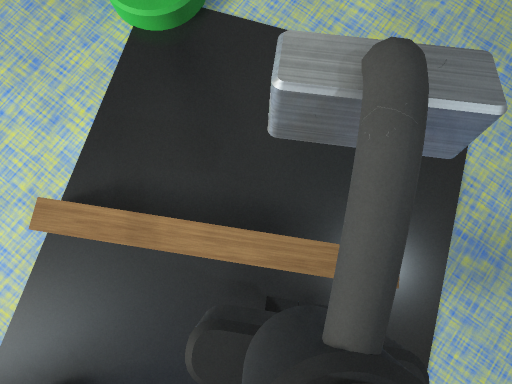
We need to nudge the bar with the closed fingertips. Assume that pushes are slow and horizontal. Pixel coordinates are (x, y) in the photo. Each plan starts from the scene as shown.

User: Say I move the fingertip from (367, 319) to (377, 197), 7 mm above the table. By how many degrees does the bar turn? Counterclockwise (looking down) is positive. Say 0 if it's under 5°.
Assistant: 24

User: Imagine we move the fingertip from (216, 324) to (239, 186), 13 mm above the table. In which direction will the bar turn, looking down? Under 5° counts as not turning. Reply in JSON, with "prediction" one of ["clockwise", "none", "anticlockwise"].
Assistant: {"prediction": "anticlockwise"}

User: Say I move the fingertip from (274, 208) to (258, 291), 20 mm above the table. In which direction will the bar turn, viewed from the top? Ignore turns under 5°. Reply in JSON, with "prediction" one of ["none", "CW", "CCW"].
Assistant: {"prediction": "CW"}

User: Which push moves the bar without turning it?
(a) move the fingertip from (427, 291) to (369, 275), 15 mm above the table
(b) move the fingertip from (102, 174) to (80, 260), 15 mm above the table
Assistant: (a)

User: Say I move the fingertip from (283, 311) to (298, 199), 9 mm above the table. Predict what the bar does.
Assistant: It slides, and turns counterclockwise by about 25° (seen from above).

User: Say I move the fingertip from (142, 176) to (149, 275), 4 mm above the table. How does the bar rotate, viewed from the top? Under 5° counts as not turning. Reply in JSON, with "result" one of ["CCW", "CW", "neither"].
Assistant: {"result": "CCW"}

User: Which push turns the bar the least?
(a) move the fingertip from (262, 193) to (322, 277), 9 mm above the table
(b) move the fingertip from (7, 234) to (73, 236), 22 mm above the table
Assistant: (b)
